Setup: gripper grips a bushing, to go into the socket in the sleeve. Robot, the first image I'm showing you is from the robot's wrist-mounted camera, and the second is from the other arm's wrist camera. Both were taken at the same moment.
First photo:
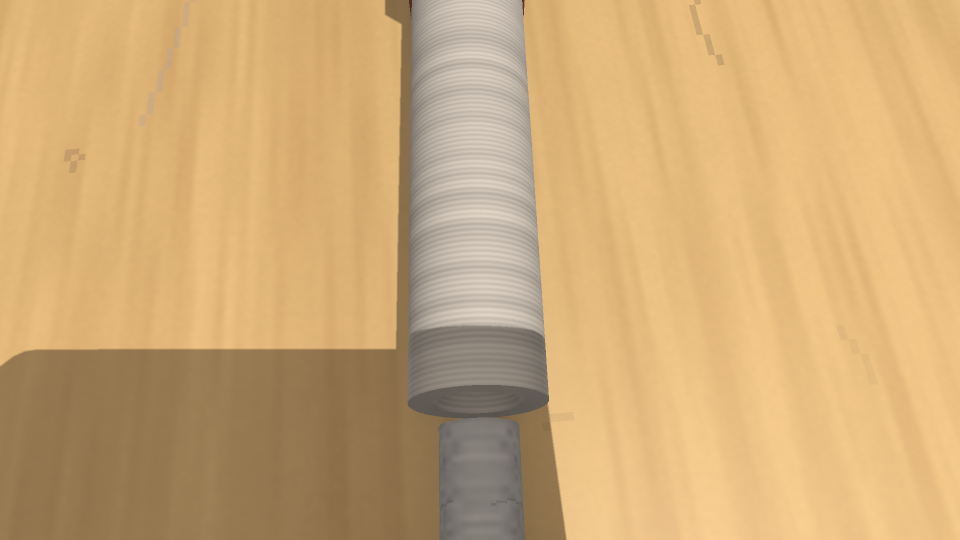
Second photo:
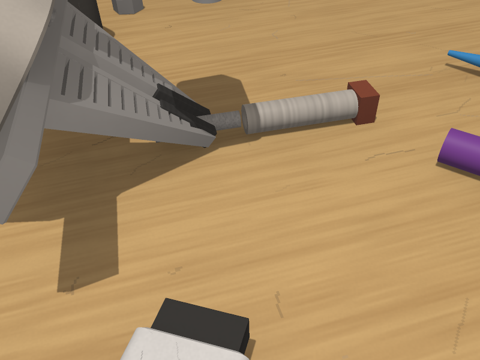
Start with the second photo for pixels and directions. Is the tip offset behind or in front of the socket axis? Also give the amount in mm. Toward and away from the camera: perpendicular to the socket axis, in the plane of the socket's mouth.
in front, 0.4 mm

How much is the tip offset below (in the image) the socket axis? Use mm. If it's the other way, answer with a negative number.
-0.6
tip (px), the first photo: (479, 426)
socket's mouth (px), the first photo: (478, 403)
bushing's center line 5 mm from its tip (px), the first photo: (480, 492)
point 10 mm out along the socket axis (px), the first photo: (482, 535)
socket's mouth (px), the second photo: (244, 119)
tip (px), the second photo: (239, 118)
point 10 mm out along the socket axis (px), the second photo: (218, 123)
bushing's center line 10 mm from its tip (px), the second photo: (213, 122)
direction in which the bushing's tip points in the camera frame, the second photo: [0.97, -0.17, 0.15]
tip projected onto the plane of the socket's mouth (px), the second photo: (244, 118)
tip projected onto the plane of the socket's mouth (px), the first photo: (478, 401)
